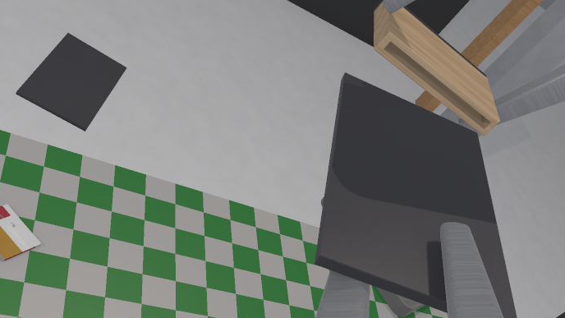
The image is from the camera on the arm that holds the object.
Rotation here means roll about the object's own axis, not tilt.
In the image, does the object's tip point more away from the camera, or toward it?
Away
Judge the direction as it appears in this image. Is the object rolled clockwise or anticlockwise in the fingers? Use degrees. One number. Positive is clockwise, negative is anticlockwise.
29
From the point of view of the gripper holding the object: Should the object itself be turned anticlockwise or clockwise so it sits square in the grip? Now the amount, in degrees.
Anticlockwise, 29°
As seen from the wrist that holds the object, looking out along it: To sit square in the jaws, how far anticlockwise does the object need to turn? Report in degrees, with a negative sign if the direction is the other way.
29
